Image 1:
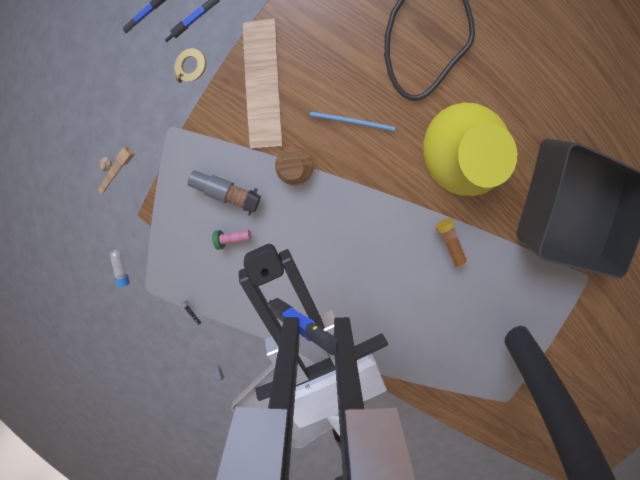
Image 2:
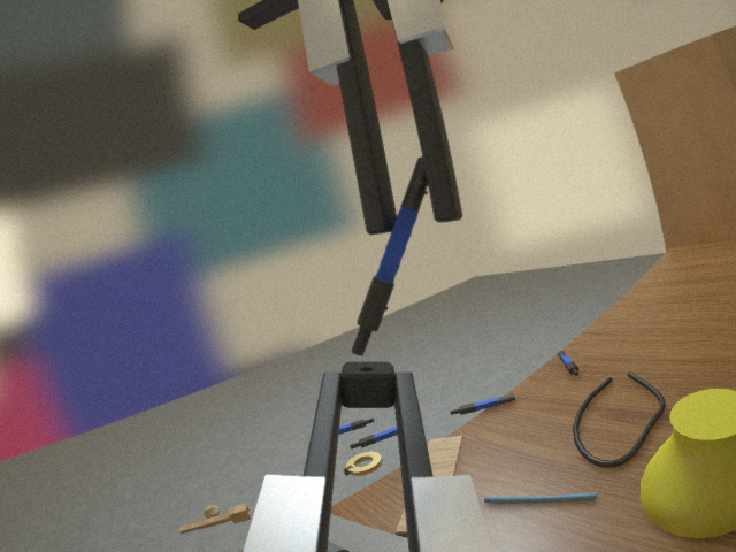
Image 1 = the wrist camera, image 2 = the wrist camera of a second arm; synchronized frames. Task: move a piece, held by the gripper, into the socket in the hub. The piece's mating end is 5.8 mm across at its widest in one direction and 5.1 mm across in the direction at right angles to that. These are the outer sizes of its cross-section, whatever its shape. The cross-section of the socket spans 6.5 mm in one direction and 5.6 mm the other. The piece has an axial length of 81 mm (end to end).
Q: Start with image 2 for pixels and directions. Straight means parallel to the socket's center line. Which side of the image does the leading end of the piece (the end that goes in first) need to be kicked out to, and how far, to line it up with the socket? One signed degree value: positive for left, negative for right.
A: -20°
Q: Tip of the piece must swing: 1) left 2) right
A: 2
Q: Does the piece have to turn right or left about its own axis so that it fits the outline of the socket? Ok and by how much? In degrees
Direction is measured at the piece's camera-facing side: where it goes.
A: Unclear from this view: somewhere between 19° left and 11° right. A closer look or another angle would help.
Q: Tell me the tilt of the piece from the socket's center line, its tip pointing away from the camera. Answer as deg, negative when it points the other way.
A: 1
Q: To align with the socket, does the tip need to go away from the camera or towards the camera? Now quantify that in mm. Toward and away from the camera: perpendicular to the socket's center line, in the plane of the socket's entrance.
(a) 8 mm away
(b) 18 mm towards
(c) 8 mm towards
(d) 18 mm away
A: d
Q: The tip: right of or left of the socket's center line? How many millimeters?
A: left, 4 mm
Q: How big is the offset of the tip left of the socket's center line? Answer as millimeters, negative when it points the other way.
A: 4
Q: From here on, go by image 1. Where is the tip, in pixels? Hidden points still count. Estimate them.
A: (271, 303)
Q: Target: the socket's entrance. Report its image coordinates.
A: (265, 272)
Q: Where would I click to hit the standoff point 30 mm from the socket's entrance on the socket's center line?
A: (265, 288)
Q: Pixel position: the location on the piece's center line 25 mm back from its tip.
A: (285, 313)
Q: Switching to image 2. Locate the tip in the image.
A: (357, 353)
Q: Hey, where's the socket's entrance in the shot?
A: (366, 369)
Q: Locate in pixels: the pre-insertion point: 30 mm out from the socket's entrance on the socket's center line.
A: (366, 304)
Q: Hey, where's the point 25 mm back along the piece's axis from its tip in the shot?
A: (378, 295)
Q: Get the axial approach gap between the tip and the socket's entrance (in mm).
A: 13 mm
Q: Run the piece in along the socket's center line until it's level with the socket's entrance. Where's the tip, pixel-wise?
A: (357, 382)
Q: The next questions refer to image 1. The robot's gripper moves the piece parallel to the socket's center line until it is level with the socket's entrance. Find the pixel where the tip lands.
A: (271, 296)
